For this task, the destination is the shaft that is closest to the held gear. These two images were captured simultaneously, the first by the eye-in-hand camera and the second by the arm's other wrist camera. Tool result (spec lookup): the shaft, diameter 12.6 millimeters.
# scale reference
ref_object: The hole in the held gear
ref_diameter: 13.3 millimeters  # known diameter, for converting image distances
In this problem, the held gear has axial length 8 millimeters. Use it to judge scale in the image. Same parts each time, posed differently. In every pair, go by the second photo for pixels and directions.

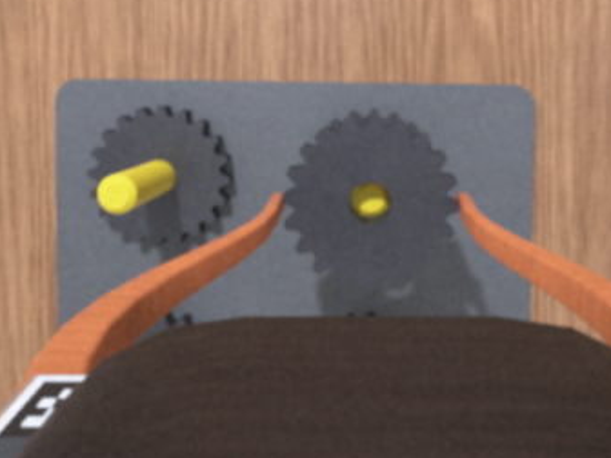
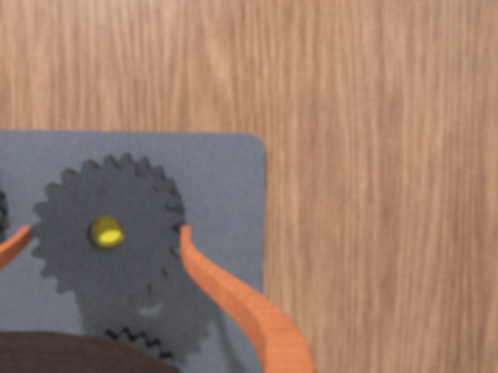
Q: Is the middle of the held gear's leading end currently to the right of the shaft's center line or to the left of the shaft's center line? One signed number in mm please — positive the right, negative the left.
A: 0
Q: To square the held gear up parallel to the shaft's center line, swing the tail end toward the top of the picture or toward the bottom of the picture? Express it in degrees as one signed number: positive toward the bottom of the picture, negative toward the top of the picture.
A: 0
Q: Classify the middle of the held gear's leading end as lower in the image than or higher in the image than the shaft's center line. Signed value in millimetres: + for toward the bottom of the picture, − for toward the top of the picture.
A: 0
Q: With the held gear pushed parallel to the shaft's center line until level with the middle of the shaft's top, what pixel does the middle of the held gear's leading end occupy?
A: (108, 230)

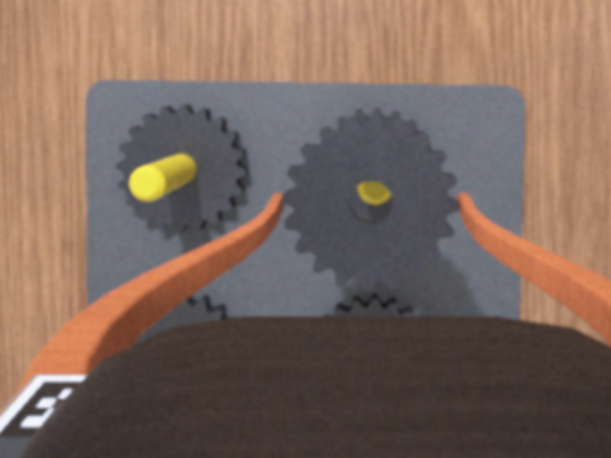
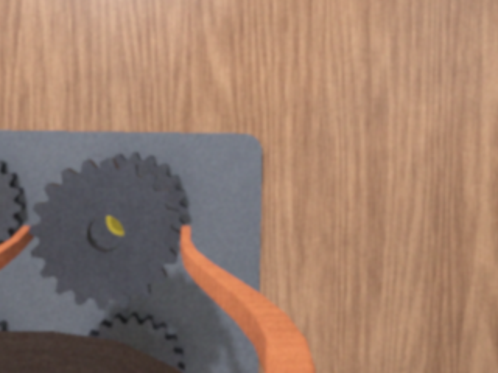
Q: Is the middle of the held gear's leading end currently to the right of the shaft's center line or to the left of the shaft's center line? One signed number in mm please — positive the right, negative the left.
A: -2
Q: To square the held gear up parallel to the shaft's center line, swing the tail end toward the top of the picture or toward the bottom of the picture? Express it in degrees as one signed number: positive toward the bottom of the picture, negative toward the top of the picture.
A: 2
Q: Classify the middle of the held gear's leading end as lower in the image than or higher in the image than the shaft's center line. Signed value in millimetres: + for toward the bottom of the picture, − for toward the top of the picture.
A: 0
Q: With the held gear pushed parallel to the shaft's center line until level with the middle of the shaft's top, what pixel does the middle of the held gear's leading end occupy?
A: (116, 220)

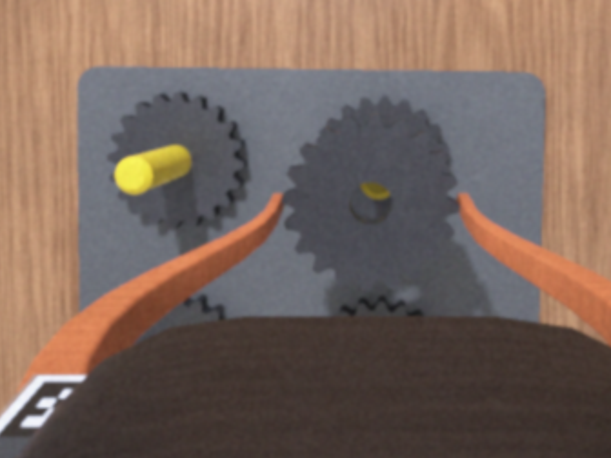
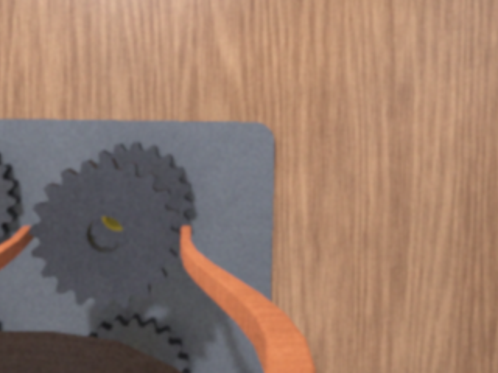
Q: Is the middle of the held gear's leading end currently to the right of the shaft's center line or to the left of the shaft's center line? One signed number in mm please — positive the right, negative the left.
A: -2
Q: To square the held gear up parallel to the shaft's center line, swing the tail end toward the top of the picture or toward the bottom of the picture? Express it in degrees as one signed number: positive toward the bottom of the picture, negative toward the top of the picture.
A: 0
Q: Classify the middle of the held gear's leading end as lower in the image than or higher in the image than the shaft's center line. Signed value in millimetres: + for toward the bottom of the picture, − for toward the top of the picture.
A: 5
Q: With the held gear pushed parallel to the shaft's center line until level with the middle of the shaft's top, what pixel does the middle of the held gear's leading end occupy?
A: (110, 228)

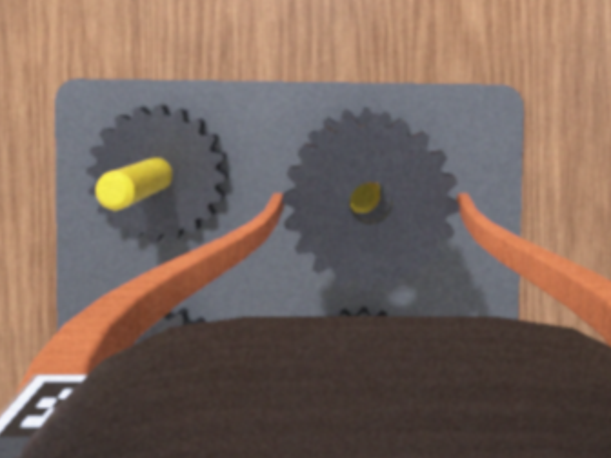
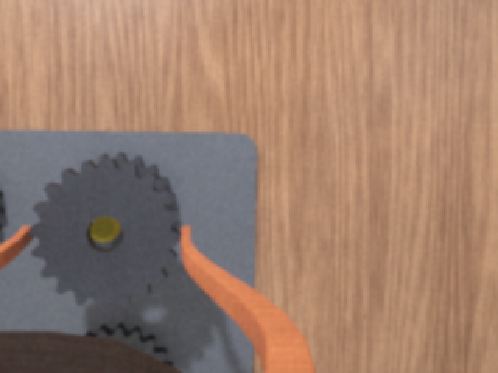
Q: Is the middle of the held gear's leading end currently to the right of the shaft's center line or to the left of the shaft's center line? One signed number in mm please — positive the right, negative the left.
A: 3
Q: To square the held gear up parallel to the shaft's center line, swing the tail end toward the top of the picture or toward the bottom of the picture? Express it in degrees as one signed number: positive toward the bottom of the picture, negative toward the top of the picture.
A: 0
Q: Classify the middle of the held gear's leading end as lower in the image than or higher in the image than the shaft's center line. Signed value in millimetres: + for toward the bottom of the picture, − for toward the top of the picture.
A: 0
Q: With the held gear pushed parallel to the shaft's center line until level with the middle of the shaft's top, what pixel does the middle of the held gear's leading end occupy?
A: (110, 227)

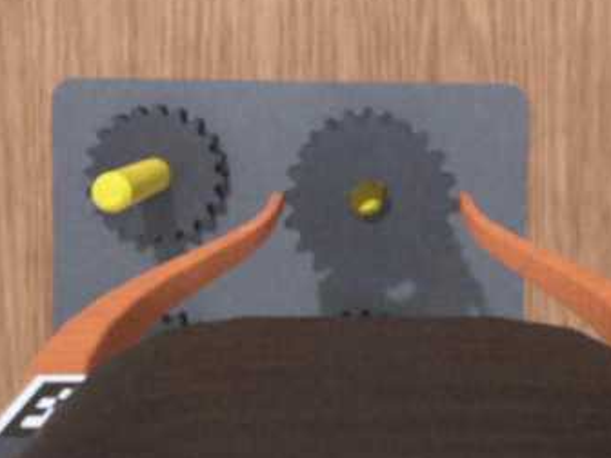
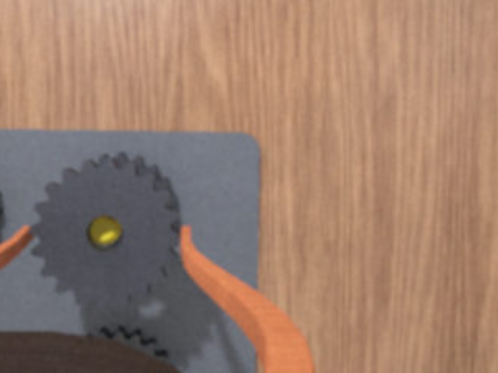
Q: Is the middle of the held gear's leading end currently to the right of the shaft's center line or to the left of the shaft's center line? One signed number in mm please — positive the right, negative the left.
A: 2
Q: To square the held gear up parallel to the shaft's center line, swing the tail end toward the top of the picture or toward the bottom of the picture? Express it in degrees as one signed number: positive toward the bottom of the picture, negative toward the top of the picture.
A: 3
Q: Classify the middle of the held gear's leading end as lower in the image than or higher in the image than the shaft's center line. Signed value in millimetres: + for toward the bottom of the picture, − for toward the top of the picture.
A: 0
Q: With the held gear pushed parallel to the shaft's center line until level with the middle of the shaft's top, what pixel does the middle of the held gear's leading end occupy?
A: (109, 230)
